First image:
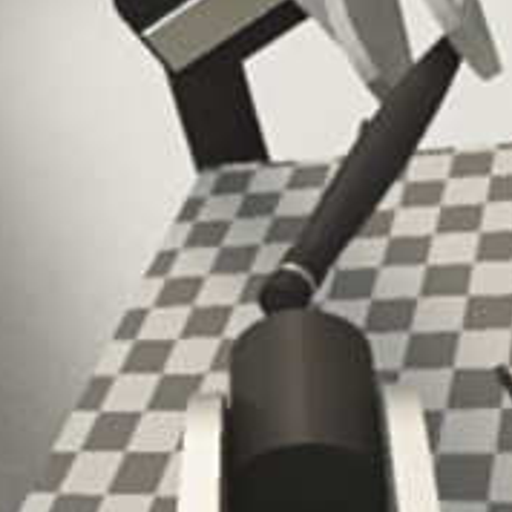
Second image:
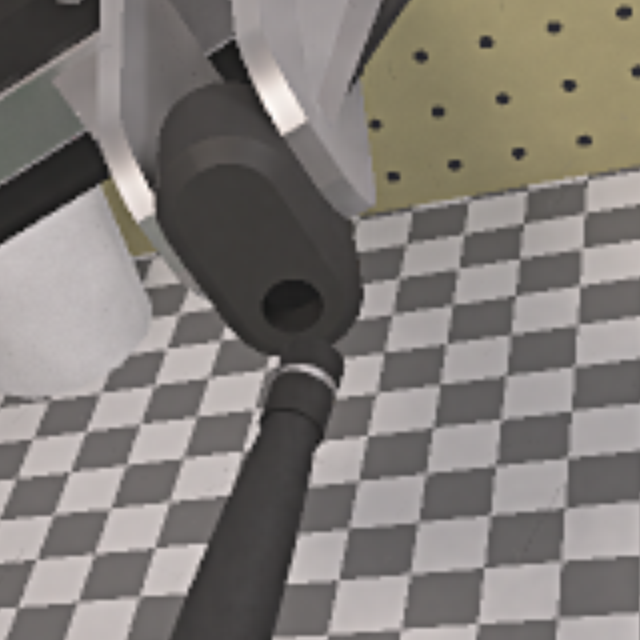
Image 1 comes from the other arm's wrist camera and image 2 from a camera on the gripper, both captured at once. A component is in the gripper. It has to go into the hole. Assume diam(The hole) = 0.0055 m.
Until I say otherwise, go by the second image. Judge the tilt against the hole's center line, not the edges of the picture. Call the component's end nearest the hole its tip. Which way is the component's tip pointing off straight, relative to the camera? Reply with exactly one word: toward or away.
toward
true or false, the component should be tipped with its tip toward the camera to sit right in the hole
false
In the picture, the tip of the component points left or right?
right
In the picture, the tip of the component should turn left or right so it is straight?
left
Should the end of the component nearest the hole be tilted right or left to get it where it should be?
left
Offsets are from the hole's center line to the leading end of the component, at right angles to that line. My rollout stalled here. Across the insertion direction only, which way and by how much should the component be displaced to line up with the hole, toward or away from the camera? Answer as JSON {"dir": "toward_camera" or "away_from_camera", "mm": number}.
{"dir": "away_from_camera", "mm": 2.2}
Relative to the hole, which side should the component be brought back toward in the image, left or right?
Left
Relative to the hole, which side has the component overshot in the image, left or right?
Right
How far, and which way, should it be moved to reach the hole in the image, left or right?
1.3 mm left
